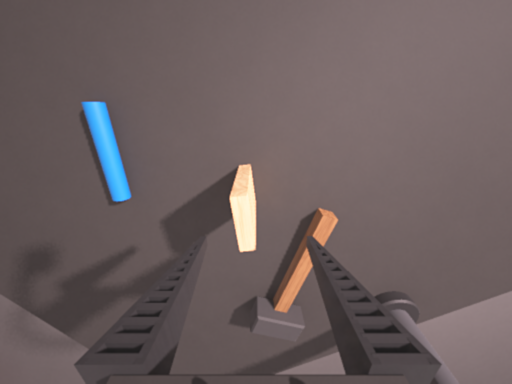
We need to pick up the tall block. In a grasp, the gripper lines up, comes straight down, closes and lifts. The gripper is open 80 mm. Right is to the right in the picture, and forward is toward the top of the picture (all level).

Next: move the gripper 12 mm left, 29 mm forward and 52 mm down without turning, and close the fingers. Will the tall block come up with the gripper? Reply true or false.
true

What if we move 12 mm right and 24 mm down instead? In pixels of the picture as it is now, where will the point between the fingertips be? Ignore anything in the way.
[269, 224]

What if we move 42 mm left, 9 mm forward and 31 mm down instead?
[211, 211]

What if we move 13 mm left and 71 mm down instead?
[245, 202]

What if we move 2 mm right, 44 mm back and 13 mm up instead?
[259, 294]
